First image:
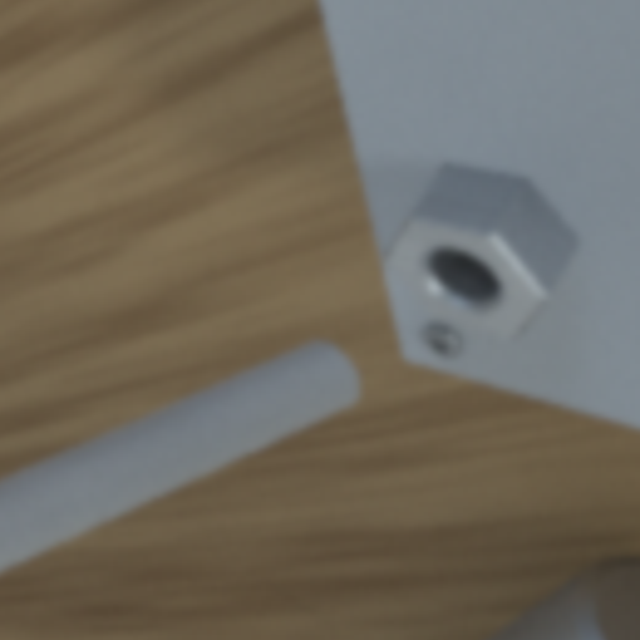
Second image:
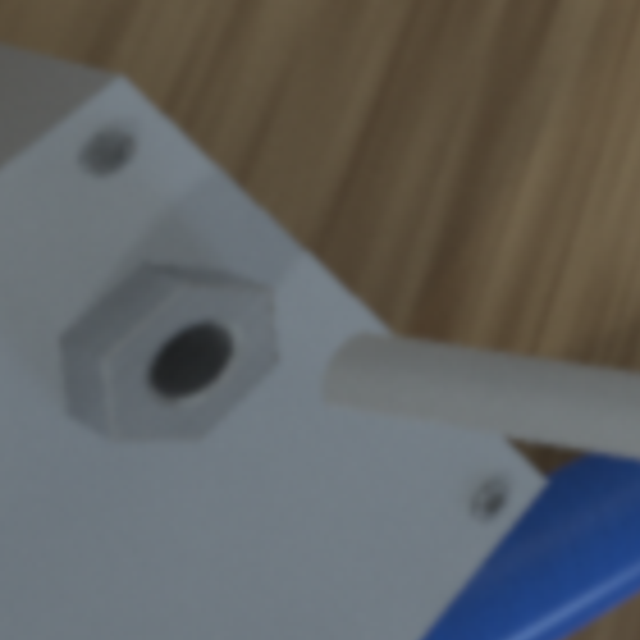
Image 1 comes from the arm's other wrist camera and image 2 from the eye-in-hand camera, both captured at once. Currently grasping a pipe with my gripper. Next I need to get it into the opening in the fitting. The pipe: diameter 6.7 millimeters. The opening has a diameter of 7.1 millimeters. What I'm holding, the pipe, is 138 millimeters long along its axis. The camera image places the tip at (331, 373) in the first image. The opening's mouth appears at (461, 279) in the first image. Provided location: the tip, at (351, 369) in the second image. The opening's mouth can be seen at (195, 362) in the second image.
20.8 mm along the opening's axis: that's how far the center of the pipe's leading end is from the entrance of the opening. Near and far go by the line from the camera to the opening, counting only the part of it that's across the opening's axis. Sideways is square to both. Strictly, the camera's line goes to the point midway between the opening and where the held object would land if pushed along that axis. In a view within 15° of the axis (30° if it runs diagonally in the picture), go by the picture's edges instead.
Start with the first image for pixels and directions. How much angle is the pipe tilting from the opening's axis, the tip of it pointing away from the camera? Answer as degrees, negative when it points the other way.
7

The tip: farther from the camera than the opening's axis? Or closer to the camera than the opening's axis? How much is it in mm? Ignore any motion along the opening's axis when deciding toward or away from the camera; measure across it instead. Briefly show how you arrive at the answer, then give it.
The first image: tip at (331, 373), opening at (461, 279)
The second image: tip at (351, 369), opening at (195, 362)
Let g be the gap along the axis, d the offset away from the first image's camera, and s the offset to the right in the first image
s ≈ -5.1 mm
In the first image it looks 15.6 mm out along the axis: 0.72 g + 0.7 d + 0.01 s = 15.6
In the second image it looks 11.9 mm out along the axis: 0.47 g - 0.68 d - 0.57 s = 11.9
Solving: g = 20.7 mm, d = 1.1 mm
=> Farther, 1.1 mm

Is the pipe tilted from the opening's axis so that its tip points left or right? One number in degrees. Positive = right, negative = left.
19
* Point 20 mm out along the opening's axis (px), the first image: (387, 396)
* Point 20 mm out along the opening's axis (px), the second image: (289, 406)
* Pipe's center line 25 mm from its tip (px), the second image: (573, 404)
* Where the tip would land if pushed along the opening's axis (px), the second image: (252, 327)
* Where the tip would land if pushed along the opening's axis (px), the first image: (410, 255)

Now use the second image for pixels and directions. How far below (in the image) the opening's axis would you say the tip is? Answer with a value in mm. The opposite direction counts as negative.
-4.5
